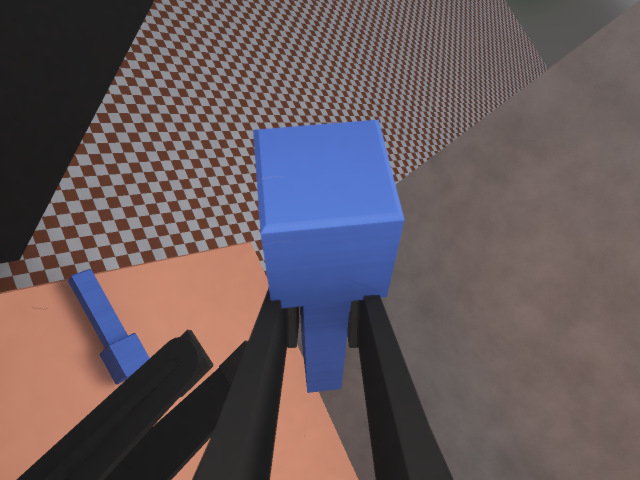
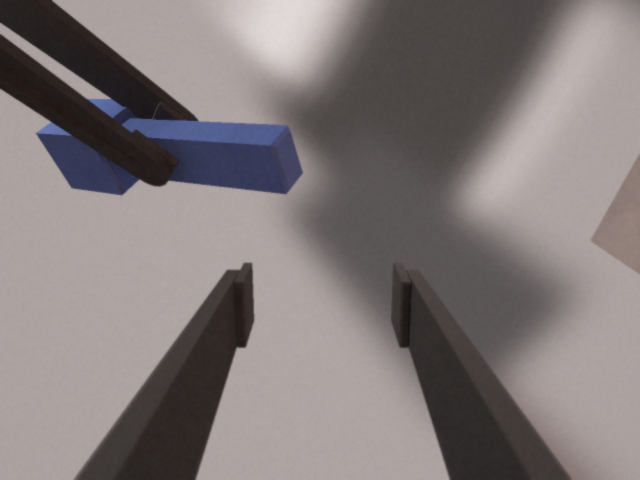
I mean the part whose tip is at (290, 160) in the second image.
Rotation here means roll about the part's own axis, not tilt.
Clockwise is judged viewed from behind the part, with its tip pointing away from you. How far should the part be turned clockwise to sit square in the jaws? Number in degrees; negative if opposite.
7
